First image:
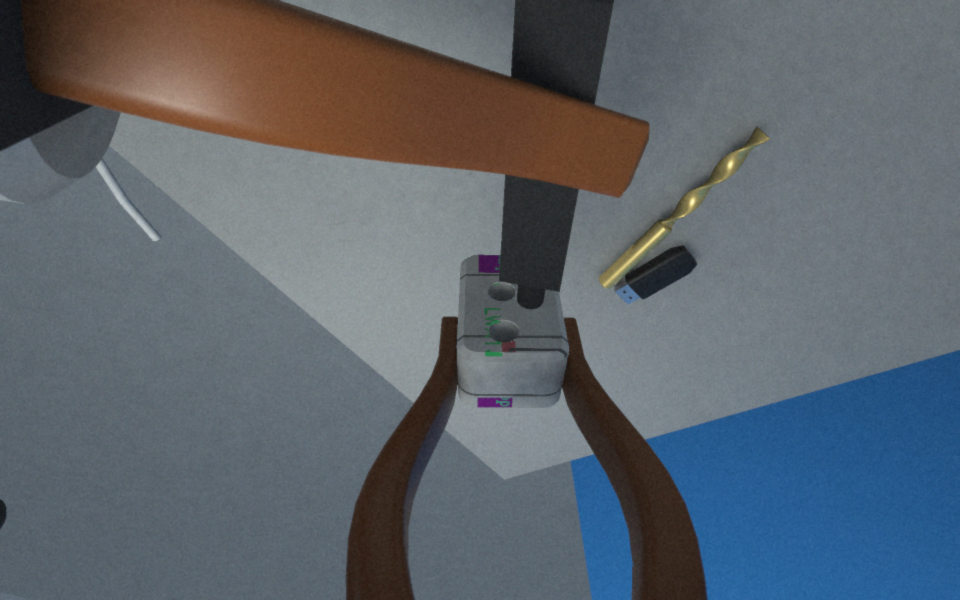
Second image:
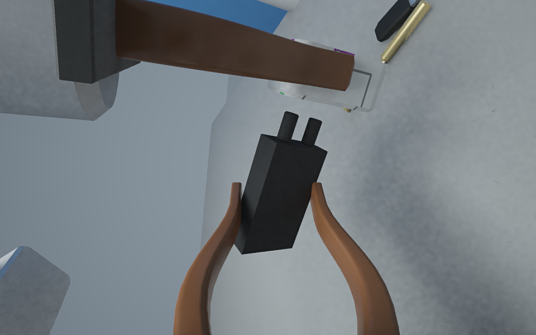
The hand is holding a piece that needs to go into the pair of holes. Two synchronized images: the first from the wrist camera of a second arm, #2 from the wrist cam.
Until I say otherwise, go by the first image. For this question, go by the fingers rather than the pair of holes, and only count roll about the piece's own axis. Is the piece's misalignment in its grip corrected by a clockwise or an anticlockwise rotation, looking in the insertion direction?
Anticlockwise
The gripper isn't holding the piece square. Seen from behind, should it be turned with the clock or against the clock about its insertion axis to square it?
It should be turned against the clock.
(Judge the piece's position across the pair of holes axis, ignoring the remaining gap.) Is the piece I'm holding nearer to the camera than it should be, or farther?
It's farther than it should be.
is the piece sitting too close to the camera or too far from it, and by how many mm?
too far from the camera, 4 mm
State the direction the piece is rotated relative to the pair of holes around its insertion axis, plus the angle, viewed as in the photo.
clockwise, 13.1°
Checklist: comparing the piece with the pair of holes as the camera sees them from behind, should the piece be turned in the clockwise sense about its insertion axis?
No
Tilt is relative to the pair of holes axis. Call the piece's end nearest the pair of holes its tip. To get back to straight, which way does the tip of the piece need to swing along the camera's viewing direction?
Toward the camera
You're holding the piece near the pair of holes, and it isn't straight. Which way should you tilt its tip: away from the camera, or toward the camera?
toward
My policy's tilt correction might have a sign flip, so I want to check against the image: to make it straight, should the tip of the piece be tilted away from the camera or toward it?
The tip should be tilted toward the camera.
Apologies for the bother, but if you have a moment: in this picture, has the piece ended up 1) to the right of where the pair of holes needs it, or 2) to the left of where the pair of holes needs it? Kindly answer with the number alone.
1
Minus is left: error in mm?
8 mm
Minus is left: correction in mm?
-8 mm
